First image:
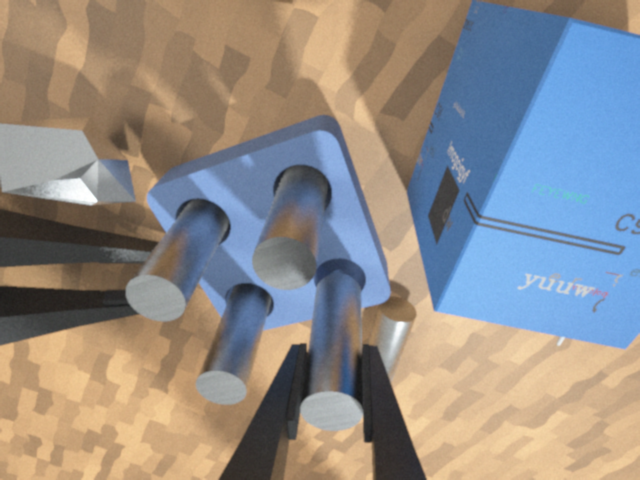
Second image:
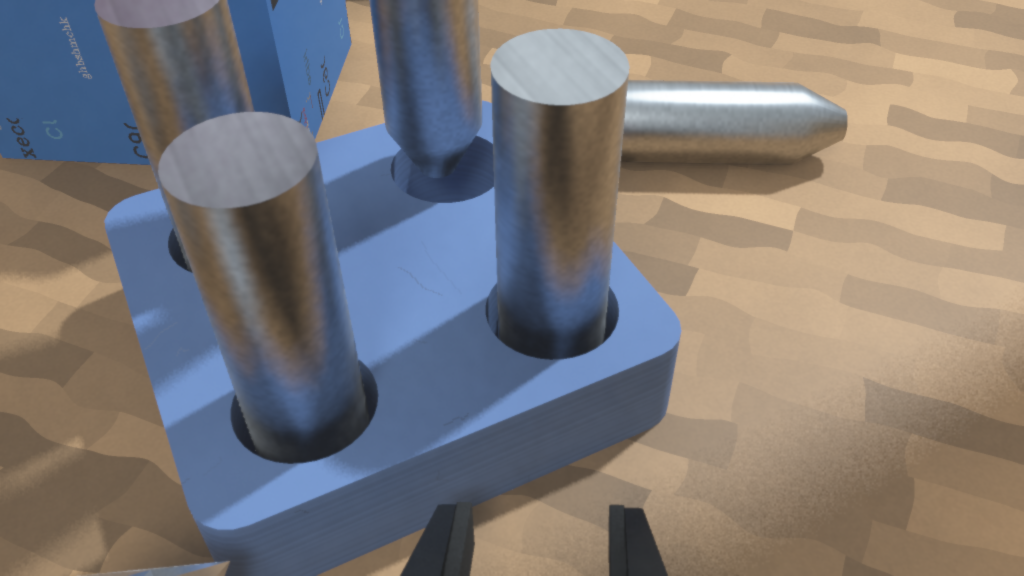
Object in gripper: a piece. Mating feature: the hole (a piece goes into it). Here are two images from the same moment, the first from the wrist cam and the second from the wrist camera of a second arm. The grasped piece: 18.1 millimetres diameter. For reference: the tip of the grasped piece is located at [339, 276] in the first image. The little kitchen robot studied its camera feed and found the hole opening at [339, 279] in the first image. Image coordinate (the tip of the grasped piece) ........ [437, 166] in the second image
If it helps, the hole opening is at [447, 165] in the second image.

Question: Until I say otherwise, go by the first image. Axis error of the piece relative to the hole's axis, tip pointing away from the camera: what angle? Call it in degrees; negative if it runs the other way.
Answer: 0
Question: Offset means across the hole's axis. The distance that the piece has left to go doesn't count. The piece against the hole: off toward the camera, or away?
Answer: toward the camera
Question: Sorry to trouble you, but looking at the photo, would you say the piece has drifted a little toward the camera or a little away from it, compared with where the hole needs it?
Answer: toward
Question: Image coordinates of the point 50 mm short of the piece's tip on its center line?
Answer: [333, 370]
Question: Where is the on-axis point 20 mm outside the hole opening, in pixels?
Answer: [337, 311]
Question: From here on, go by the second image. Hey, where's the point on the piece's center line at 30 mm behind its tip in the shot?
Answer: [426, 27]
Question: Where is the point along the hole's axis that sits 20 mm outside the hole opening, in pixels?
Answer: [441, 77]
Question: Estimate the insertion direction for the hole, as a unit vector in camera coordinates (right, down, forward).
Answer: [0.01, 0.70, 0.71]
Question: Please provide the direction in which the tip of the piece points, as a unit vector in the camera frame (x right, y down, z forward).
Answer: [0.01, 0.70, 0.71]
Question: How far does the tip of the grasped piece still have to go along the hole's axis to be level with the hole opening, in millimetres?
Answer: 0.2 mm
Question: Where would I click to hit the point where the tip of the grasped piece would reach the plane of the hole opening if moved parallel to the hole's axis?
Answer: [437, 167]
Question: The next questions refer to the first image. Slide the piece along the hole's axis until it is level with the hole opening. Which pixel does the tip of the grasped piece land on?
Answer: [339, 276]
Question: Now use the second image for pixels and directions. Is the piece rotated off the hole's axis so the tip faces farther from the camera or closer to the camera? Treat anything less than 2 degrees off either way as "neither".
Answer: neither
